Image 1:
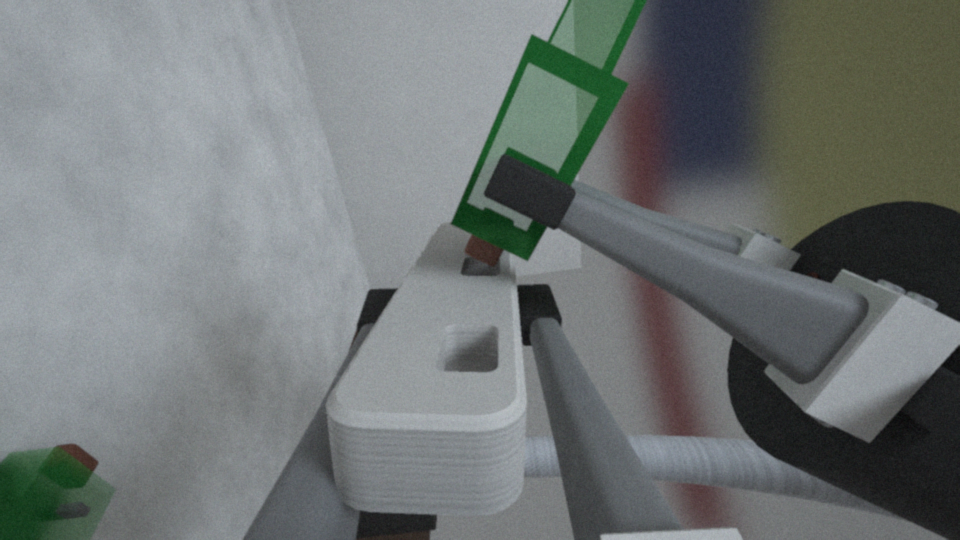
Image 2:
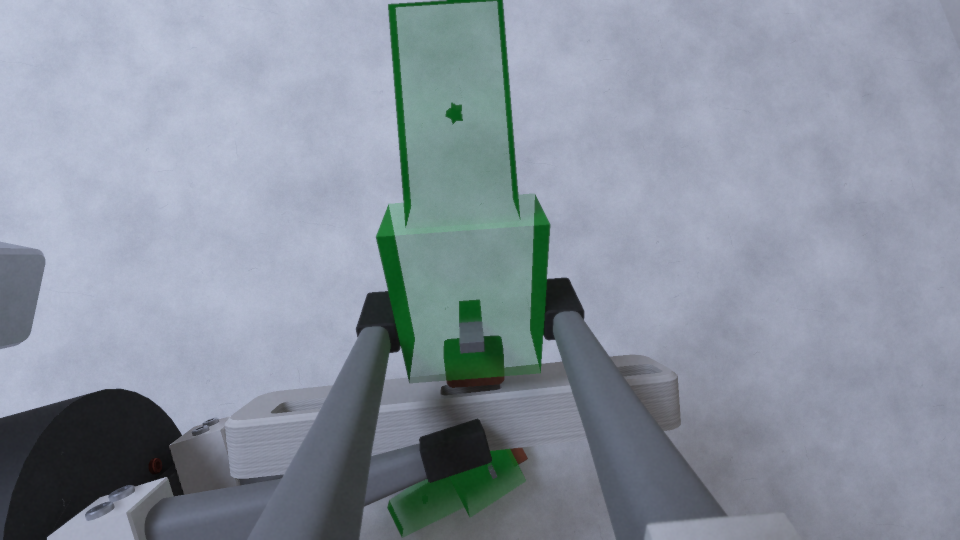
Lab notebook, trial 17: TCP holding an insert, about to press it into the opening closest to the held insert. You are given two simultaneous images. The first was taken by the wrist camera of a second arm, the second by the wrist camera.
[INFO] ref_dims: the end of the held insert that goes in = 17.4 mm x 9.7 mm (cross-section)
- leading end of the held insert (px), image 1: [481, 252]
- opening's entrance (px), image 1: [481, 265]
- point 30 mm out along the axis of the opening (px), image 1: [481, 157]
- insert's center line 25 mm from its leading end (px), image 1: [520, 172]
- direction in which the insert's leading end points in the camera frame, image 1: [-0.43, 0.86, 0.29]
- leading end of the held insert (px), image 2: [475, 375]
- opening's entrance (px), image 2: [470, 387]
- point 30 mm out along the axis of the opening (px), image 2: [461, 290]
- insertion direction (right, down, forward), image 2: [0.09, 1.00, 0.04]
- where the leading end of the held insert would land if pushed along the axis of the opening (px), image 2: [476, 386]
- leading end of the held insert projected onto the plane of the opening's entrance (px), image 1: [481, 264]

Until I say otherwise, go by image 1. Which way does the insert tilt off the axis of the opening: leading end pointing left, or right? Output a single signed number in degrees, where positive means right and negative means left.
-25

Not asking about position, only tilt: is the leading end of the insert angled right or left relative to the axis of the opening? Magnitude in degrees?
25° left

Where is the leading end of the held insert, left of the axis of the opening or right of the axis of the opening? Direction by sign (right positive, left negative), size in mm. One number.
+0.1

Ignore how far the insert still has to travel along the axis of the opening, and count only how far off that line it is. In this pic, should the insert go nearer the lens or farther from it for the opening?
Nearer

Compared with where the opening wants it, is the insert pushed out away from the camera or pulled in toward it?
Pushed out

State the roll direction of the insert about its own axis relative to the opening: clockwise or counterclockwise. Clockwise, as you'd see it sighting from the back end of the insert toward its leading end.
clockwise

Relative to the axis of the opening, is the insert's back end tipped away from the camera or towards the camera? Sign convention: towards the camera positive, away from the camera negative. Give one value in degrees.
+1
